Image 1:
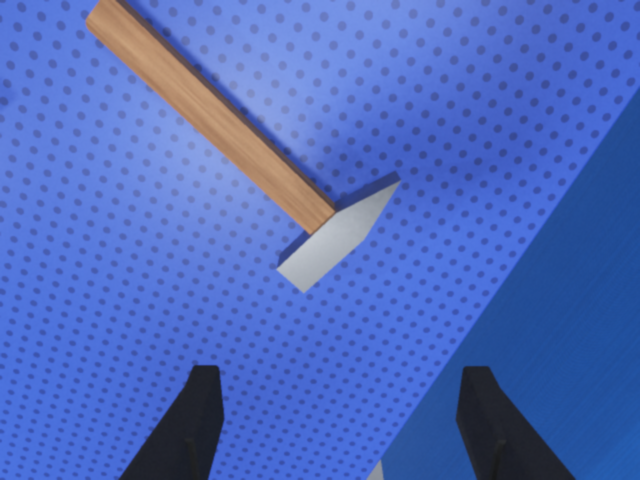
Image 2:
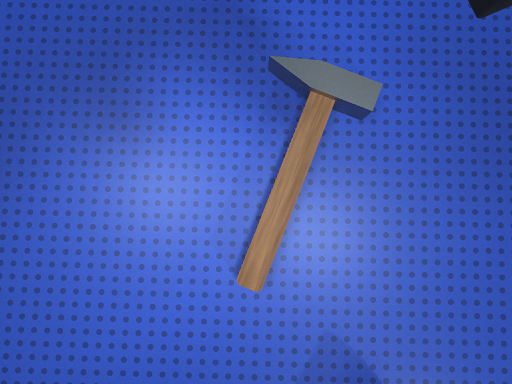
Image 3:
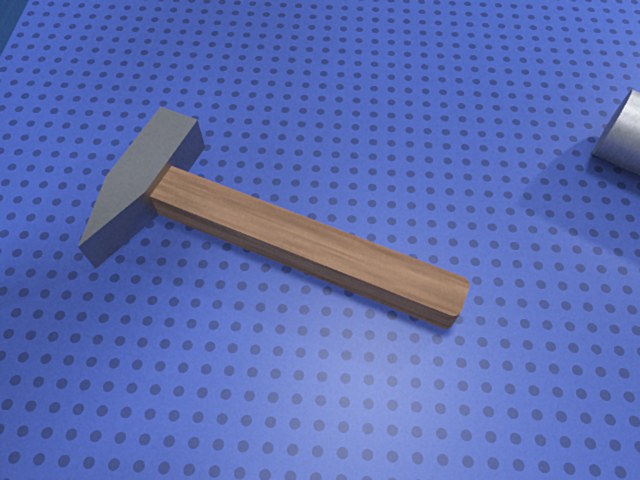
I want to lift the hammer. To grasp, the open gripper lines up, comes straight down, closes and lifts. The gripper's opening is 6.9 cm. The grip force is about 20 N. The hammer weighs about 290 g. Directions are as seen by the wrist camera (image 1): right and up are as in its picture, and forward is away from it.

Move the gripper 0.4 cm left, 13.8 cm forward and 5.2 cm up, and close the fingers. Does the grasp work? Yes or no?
Yes

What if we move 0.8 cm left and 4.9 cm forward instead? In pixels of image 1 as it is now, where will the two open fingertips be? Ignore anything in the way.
[229, 351] and [401, 352]

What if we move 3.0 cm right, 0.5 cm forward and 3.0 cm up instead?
[323, 288] and [550, 289]

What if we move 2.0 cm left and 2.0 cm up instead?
[155, 325] and [391, 326]

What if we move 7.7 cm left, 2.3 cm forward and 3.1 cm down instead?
[12, 460] and [212, 461]

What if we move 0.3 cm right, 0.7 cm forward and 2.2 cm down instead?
[235, 458] and [460, 459]

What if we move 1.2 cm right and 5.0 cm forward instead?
[278, 350] and [449, 351]

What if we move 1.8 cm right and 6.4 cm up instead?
[285, 173] and [521, 173]

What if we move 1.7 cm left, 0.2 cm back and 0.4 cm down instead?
[162, 409] and [402, 410]
